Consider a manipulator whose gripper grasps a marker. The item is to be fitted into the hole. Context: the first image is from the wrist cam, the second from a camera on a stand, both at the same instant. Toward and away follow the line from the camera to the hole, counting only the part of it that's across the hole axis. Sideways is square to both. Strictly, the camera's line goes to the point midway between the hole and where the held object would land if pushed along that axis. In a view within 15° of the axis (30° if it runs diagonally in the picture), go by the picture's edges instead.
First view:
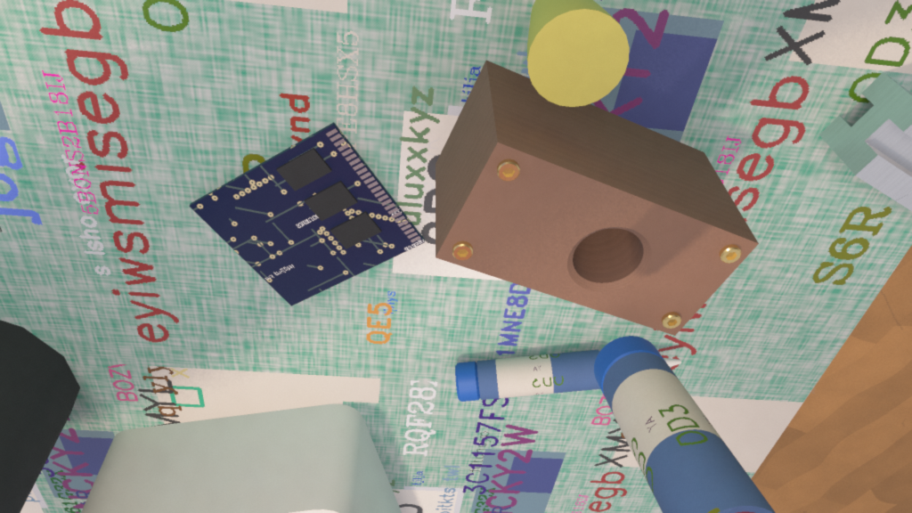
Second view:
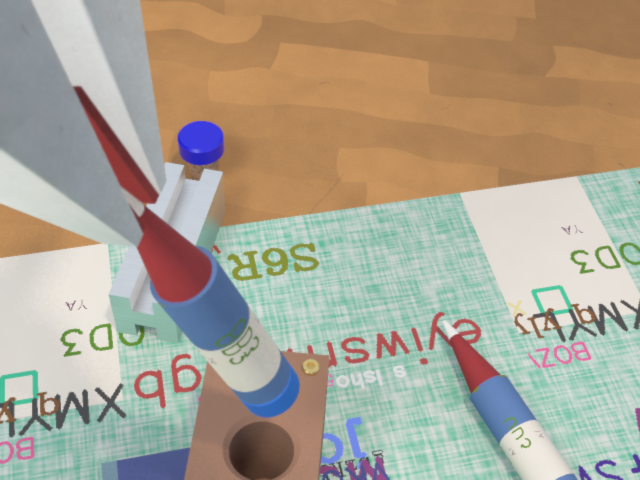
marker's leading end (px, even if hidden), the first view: (625, 364)
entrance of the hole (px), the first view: (609, 260)
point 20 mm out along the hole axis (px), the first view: (625, 311)
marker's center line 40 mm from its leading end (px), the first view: (691, 472)
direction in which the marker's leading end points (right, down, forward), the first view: [-0.07, -0.35, 0.94]
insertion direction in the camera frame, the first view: [-0.03, -0.64, 0.77]
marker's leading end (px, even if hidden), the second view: (272, 391)
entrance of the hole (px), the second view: (261, 447)
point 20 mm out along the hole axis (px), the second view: (260, 413)
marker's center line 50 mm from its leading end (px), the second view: (197, 294)
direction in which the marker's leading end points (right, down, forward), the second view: [0.29, 0.56, 0.78]
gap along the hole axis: 35 mm
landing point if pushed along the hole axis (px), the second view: (273, 452)
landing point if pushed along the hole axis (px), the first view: (598, 268)

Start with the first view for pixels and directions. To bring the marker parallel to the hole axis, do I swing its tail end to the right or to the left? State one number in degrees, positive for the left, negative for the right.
9

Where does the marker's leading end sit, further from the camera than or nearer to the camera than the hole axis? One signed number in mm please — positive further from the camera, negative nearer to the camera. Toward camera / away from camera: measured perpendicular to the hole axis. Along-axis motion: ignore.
2

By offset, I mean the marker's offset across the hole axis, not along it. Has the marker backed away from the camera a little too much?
Yes

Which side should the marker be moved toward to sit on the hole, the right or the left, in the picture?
right

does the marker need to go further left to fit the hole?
no

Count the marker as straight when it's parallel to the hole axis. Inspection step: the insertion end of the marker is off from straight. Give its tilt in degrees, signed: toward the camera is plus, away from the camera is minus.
-17°

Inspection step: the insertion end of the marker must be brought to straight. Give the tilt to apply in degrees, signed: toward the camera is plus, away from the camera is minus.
17°

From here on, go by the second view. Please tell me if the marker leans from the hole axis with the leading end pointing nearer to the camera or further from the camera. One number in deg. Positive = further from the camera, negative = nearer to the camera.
3

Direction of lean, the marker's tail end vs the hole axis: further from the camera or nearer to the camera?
nearer

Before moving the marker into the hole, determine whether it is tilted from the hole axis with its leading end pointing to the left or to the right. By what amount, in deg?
right, 19°
